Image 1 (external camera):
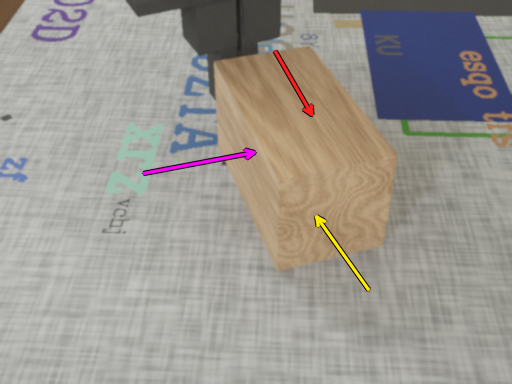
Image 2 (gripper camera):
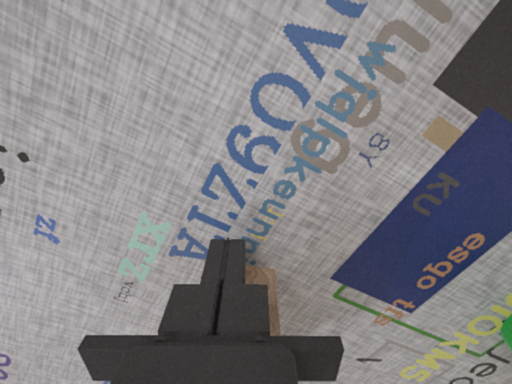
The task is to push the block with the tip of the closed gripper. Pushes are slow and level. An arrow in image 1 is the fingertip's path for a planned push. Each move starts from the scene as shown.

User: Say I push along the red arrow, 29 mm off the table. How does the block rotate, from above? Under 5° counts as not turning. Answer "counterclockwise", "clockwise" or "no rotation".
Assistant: clockwise

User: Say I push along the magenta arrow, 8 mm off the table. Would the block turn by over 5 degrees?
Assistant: Yes
